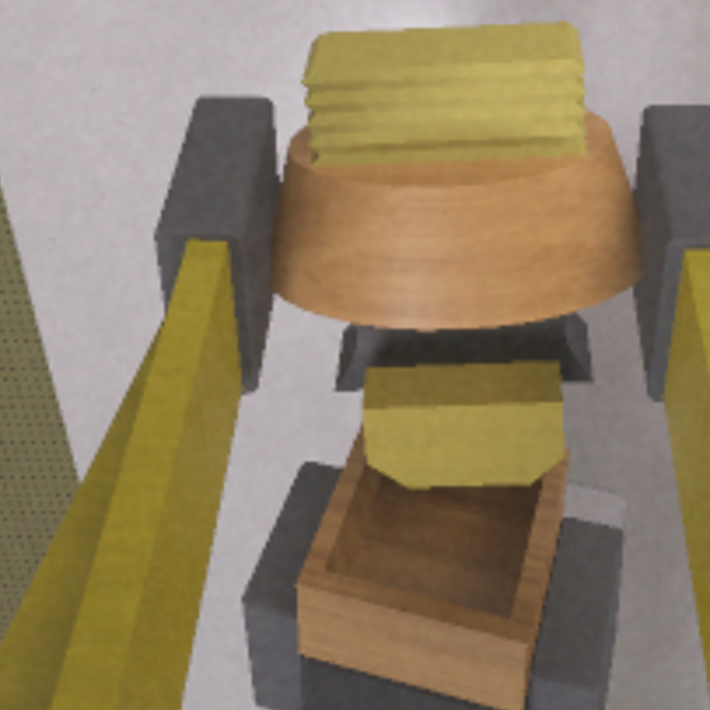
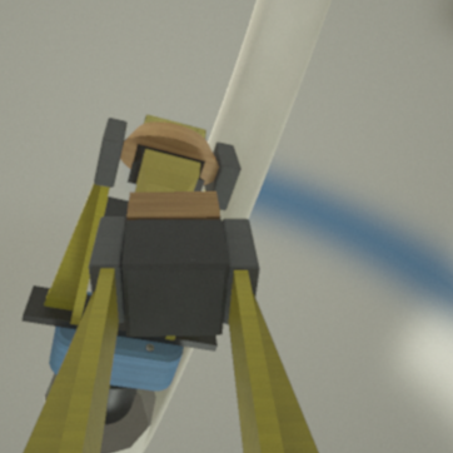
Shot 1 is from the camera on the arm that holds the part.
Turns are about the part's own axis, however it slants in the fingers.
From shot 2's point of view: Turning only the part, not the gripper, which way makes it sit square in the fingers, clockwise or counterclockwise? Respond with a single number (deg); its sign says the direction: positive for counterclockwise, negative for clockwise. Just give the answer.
-0.1

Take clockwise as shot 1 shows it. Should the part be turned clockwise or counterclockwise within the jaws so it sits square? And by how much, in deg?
0.1 deg counterclockwise
